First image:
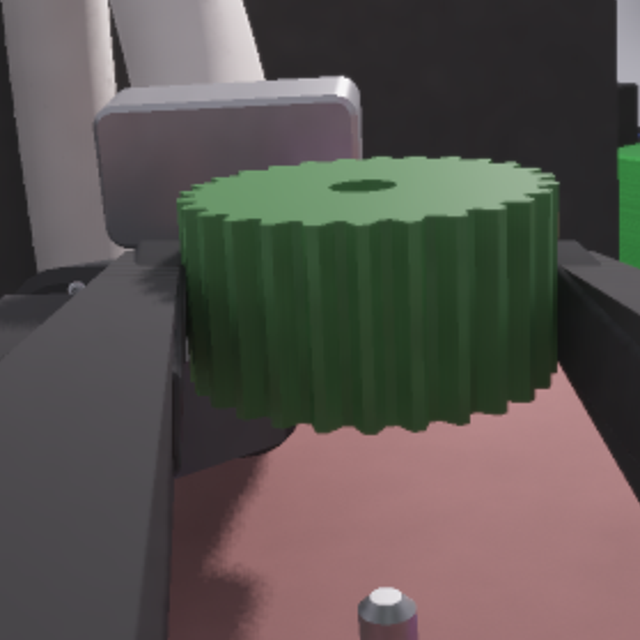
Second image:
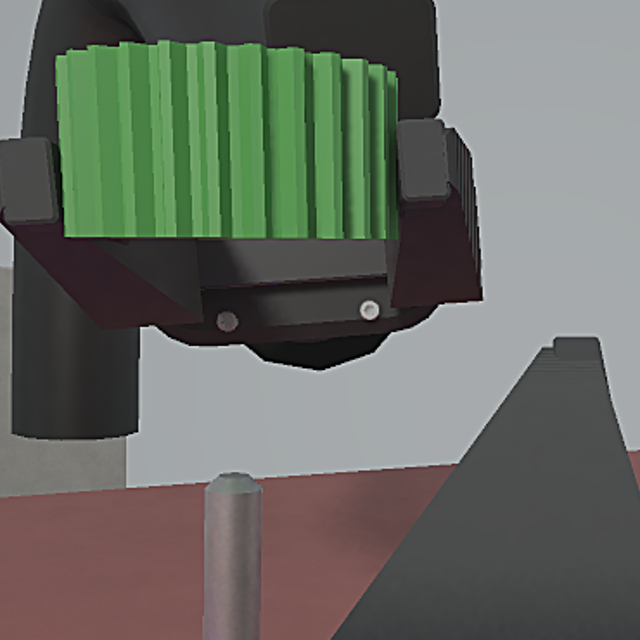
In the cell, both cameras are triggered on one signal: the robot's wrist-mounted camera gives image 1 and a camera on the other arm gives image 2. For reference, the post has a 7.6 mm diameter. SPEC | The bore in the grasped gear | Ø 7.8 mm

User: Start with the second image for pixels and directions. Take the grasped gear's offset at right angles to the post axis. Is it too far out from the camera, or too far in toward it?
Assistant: Too far out from the camera, 1.5 mm.

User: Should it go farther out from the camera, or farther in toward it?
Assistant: Farther in toward the camera, 1.5 mm.

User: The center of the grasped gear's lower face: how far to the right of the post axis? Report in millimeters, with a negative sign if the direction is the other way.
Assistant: 0.2

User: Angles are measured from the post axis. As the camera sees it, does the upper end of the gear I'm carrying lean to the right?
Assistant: No

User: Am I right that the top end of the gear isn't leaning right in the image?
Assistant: Yes

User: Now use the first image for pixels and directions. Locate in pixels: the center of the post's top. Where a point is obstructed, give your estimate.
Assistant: (385, 596)

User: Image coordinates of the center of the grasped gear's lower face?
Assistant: (369, 365)

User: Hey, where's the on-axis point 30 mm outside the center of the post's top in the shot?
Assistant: (369, 377)

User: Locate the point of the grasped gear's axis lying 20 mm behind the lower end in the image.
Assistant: (363, 201)

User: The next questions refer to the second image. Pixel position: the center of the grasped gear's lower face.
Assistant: (238, 238)

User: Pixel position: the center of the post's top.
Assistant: (234, 475)

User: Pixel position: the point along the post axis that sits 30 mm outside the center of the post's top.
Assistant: (236, 253)

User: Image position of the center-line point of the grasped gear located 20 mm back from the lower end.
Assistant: (233, 86)

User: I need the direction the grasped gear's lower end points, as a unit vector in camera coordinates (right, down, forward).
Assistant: [-0.01, 0.99, 0.12]

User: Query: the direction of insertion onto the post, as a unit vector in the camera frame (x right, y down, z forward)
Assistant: [-0.04, 0.99, 0.10]

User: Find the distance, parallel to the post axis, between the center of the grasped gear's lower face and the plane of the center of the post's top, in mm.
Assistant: 32.1 mm

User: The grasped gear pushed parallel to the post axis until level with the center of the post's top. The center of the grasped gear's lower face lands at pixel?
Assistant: (235, 473)

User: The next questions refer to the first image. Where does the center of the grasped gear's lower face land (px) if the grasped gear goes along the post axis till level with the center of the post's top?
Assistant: (387, 602)

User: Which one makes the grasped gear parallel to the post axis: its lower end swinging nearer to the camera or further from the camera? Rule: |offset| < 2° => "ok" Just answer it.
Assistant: ok

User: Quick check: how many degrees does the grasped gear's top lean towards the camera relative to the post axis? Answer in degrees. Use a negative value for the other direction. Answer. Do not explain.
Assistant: -1
